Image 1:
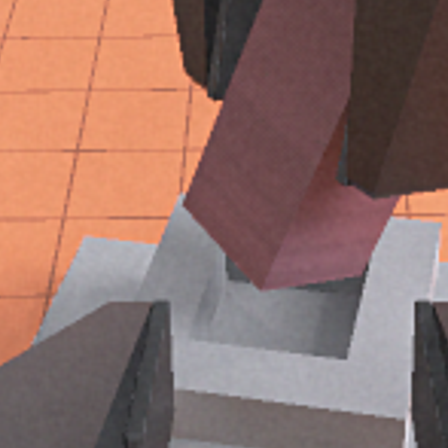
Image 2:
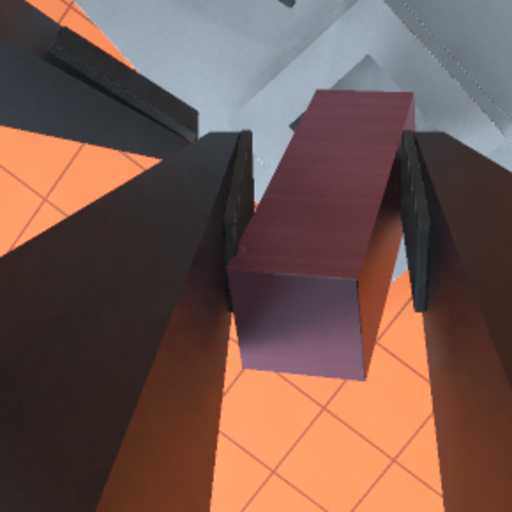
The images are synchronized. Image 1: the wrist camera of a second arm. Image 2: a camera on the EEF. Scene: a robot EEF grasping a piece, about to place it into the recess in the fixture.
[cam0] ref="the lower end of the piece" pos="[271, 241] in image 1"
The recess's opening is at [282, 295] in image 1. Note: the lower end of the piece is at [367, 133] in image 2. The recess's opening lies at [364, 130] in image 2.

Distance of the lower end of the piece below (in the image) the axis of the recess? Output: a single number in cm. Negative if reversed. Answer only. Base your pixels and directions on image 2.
-0.05
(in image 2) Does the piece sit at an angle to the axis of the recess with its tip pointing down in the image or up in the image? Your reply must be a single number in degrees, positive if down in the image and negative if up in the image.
-22
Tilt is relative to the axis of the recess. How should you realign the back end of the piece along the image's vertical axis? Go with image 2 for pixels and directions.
Tilt it up
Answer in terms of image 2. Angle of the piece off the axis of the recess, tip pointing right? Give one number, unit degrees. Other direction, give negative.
7
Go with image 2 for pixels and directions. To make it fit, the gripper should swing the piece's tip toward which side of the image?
Left
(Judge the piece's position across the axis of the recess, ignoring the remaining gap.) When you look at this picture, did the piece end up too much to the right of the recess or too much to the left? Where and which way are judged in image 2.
right
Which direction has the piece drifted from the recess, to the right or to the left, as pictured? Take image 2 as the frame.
It has drifted to the right.
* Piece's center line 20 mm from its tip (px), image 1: [345, 77]
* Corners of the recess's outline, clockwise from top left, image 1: [224, 237], [371, 254], [346, 360], [186, 339]
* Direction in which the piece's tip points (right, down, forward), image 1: [-0.36, 0.77, 0.53]
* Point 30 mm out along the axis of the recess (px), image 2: [349, 162]
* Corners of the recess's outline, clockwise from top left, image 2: [288, 126], [368, 53], [442, 135], [360, 206]
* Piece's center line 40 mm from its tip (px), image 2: [301, 313]
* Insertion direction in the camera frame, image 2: [0.10, -0.13, 0.99]
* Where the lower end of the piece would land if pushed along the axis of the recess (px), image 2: [370, 127]
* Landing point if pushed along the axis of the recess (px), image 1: [273, 293]
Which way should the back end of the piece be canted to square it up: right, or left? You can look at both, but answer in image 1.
It should be canted left.
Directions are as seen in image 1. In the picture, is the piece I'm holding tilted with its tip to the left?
Yes
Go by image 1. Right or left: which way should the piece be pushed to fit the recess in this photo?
It should be pushed to the right.
